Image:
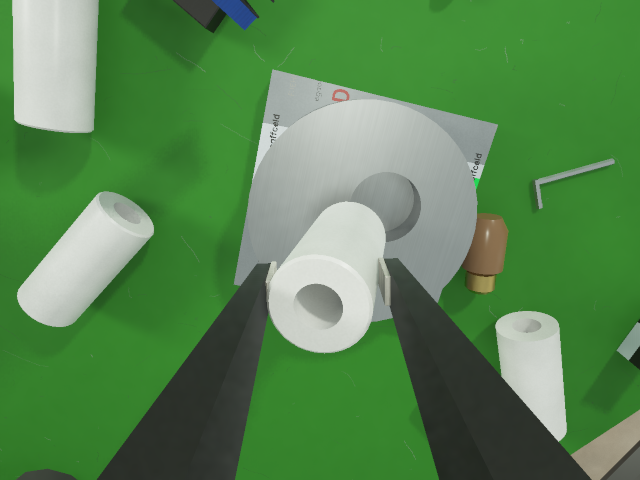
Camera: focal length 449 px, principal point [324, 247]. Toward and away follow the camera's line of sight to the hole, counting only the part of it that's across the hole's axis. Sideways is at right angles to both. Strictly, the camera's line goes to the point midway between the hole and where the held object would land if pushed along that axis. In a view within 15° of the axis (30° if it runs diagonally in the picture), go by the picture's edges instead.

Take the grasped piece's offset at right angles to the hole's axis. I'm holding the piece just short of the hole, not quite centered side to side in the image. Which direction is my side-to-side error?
Leftward.
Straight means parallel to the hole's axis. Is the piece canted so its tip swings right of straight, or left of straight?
Right
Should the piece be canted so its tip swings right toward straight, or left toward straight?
Left
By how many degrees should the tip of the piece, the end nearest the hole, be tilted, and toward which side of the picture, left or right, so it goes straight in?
10° to the left
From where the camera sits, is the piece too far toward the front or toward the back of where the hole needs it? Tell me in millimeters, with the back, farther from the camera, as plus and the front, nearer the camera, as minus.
+3.2 mm
